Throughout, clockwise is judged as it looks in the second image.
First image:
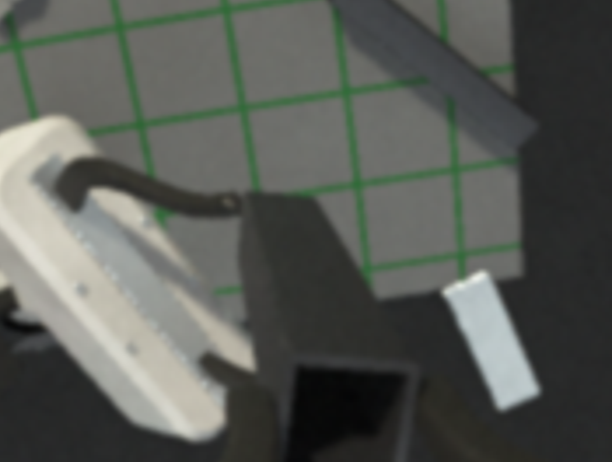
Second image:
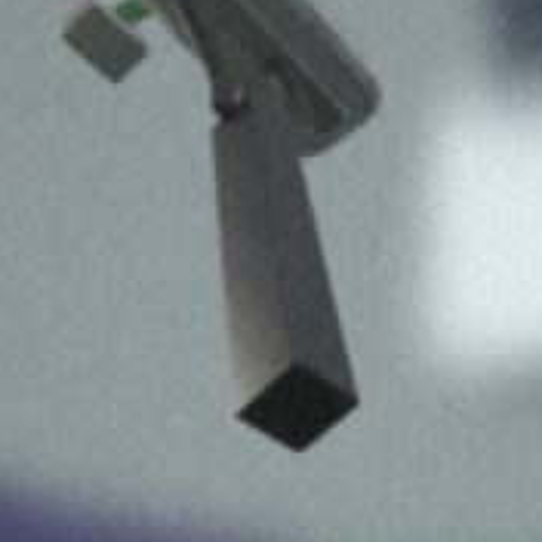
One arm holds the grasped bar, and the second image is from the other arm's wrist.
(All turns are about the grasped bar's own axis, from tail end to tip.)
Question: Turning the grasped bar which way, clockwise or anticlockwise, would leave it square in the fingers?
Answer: clockwise

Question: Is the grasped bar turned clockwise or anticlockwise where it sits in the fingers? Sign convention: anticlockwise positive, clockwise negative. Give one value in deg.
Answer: 7
